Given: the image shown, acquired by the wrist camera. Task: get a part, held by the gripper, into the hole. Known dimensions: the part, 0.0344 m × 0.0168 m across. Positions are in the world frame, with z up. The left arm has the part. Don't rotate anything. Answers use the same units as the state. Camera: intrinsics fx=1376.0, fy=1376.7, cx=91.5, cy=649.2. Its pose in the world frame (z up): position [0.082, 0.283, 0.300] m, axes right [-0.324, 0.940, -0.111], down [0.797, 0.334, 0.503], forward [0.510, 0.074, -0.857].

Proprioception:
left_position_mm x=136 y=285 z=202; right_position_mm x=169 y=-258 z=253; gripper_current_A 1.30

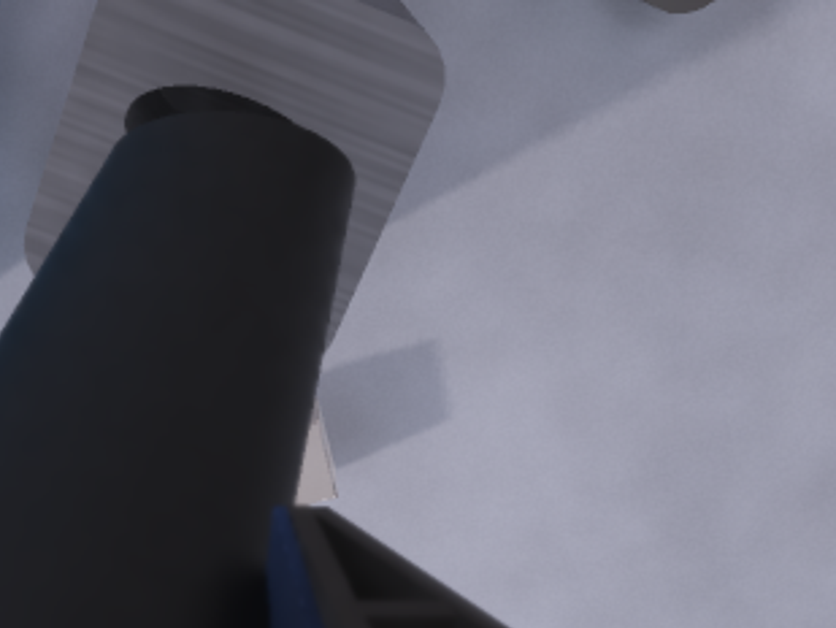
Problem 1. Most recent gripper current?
1.30 A
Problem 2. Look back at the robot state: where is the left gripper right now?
x=136 y=285 z=202
